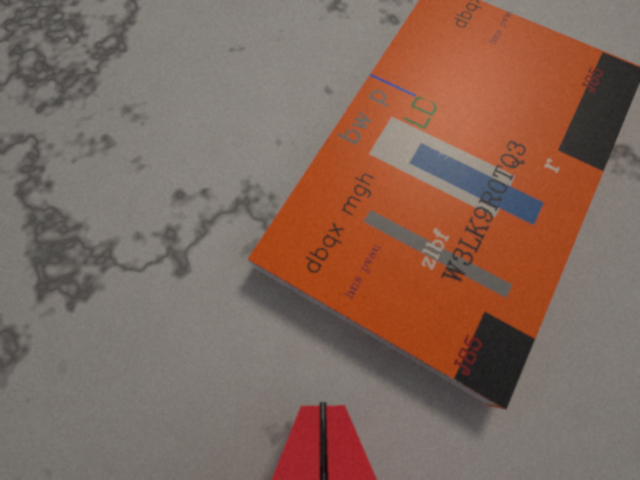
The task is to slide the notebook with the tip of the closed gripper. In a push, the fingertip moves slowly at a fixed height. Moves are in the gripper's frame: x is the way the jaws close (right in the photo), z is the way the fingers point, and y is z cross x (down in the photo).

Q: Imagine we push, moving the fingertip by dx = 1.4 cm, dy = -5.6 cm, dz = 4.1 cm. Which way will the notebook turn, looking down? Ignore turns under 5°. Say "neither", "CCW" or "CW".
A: CW
